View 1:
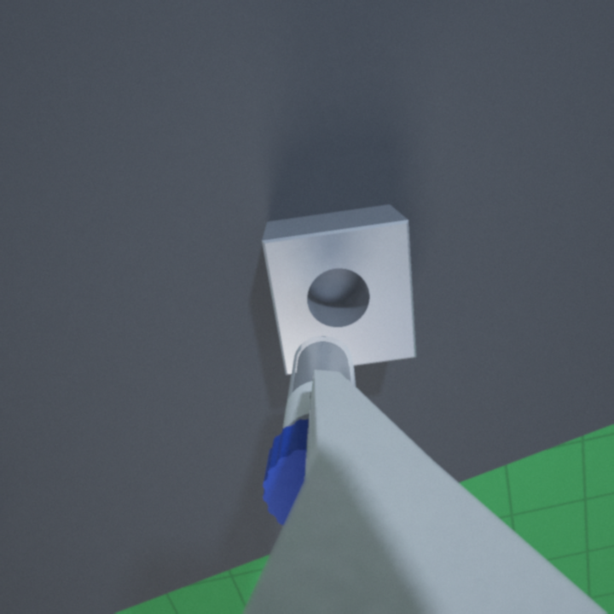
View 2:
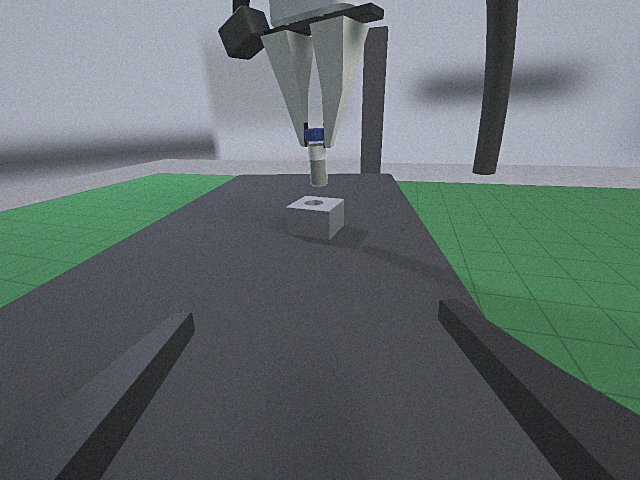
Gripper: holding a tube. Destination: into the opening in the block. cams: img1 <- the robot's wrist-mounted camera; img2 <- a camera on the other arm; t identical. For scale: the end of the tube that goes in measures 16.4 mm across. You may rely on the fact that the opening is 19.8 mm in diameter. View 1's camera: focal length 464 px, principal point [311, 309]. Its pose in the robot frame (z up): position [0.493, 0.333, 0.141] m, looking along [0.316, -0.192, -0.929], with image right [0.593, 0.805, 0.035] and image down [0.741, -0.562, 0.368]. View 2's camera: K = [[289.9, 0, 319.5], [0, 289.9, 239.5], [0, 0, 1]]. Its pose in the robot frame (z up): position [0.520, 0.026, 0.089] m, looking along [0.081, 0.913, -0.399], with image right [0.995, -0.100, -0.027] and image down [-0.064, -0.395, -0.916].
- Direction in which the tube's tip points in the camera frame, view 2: [0.06, 0.89, 0.45]
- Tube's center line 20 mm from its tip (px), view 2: [317, 163]
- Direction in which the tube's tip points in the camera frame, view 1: [0.03, -0.37, 0.93]
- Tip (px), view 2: [319, 184]
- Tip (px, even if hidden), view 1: [323, 361]
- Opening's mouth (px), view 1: [338, 298]
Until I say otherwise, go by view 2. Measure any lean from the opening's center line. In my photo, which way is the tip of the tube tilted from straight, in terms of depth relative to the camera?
Away from the camera
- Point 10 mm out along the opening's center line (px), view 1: [341, 310]
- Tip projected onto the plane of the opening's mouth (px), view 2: [319, 205]
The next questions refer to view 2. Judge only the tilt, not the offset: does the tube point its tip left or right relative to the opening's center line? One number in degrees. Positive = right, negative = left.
2.1
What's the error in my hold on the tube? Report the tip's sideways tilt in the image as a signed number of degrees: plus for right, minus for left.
2.1°
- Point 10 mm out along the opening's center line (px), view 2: [313, 193]
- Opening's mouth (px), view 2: [313, 202]
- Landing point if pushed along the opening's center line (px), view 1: [319, 329]
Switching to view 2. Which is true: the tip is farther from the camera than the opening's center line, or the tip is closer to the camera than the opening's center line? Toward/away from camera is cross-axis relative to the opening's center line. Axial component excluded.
Closer
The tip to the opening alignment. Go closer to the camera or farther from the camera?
Farther
